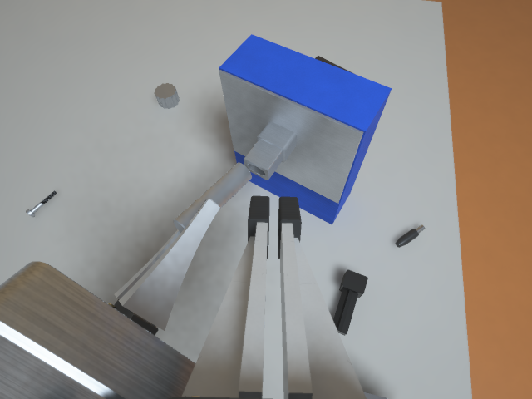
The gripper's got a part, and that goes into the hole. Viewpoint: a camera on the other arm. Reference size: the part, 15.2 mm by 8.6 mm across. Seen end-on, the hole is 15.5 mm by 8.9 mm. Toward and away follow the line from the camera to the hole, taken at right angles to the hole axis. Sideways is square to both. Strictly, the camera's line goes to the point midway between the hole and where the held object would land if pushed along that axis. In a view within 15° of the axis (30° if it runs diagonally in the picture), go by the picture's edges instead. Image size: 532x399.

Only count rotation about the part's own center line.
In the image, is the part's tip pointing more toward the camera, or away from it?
Away

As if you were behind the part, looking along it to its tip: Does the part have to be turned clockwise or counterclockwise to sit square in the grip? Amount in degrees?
Clockwise, 1 deg
